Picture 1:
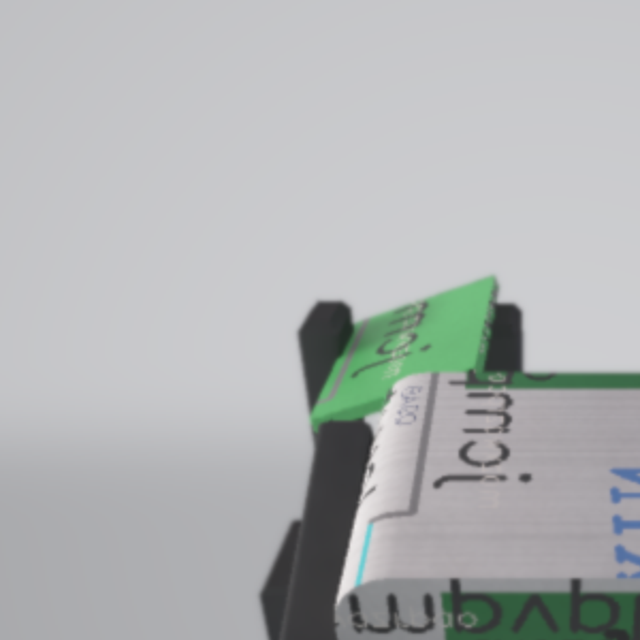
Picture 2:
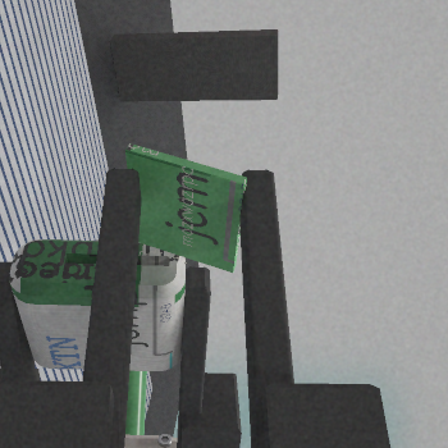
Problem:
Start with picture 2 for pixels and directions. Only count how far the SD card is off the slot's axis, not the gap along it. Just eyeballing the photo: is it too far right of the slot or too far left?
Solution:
It's too far right.
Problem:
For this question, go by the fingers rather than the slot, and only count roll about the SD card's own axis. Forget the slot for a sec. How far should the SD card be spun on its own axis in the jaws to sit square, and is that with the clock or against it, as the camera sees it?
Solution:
20 degrees against the clock
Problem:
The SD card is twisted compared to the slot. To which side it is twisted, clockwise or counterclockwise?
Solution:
Clockwise
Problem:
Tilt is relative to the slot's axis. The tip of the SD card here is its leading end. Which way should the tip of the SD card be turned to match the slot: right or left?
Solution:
Left
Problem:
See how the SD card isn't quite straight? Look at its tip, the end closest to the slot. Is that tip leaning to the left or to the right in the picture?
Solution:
Right
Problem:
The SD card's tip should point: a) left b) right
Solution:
a
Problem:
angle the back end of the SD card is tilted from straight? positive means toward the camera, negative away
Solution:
+6°
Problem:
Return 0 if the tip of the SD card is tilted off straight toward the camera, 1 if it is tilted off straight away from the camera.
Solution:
1
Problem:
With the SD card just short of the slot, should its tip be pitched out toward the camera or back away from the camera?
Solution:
Out toward the camera
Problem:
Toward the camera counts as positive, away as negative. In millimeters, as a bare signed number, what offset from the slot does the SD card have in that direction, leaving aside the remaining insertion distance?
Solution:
2.1
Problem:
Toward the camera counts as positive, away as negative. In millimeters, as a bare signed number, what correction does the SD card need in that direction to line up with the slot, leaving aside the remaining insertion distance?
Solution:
-2.1
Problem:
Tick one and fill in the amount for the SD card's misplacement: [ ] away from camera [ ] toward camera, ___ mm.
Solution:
Toward camera, 2.1 mm
